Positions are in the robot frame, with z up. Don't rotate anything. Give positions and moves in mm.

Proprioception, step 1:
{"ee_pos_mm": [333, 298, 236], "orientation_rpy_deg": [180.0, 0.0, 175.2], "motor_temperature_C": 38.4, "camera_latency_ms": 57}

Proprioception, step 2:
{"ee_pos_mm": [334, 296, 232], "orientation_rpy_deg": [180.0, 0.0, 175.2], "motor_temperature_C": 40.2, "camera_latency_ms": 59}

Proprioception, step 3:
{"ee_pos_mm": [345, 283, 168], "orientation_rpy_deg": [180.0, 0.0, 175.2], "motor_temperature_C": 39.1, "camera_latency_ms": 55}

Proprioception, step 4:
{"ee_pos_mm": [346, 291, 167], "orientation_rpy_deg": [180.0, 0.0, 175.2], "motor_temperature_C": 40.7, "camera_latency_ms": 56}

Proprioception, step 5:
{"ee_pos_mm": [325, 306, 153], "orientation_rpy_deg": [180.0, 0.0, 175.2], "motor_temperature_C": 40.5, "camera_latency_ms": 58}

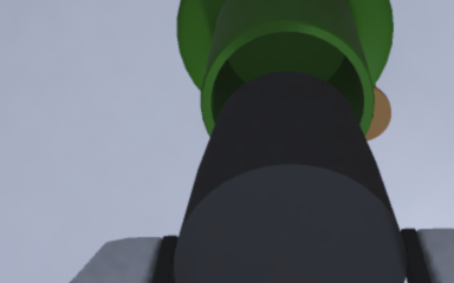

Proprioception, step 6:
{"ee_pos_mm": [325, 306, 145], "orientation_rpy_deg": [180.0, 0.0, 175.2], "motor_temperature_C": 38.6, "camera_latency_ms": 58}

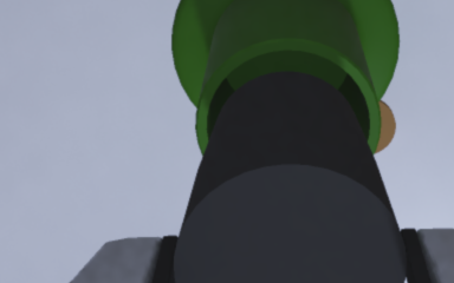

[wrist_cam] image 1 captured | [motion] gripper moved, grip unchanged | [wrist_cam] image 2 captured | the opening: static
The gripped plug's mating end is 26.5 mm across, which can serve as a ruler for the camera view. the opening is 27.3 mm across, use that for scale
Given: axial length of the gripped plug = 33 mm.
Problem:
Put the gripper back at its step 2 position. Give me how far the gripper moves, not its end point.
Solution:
[9, -10, 87]
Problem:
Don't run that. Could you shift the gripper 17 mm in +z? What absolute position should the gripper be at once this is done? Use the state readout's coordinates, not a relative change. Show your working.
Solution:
Now at [325, 306, 145]
Move by [0, 0, 17]
x: 325 + 0 = 325
y: 306 + 0 = 306
z: 145 + 17 = 162
Final answer: [325, 306, 162]
